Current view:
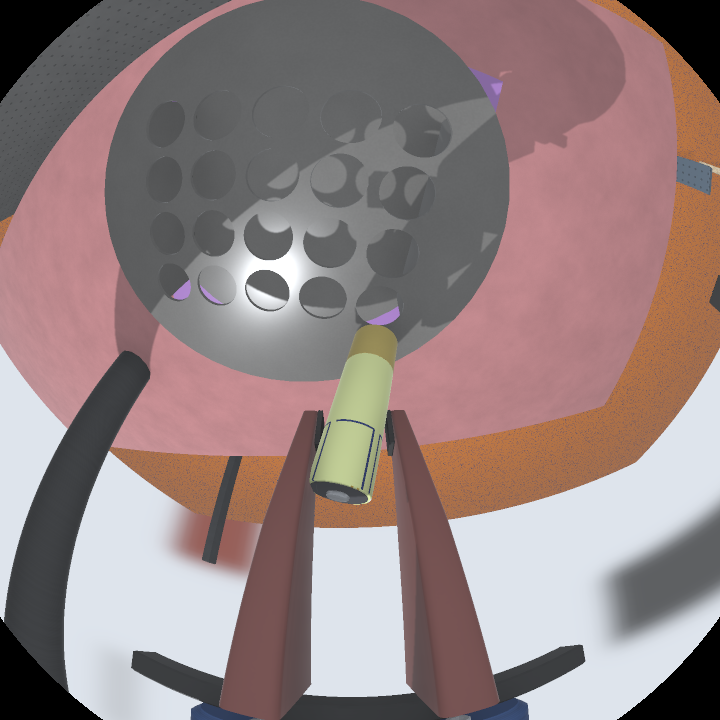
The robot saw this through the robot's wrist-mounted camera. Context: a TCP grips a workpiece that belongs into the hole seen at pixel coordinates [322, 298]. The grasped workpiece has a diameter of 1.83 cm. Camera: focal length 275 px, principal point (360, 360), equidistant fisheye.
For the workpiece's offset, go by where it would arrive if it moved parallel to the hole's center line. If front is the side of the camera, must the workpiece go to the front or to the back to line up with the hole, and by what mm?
To the front, 16.8 mm.
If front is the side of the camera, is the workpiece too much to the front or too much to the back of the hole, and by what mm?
Too much to the back, 16.8 mm.
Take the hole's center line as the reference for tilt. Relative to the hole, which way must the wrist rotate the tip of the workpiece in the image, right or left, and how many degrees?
Left, 10 degrees
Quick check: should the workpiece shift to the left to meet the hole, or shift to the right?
It should shift to the left.
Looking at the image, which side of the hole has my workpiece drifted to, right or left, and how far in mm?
Right, 22.9 mm
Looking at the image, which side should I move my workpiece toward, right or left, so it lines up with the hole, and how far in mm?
Left, 22.9 mm
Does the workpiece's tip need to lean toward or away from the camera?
It needs to lean away from the camera.
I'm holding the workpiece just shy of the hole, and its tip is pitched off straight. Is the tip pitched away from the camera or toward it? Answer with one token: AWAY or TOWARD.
TOWARD
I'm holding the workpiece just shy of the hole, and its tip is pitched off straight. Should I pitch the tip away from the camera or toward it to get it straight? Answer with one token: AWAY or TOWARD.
AWAY
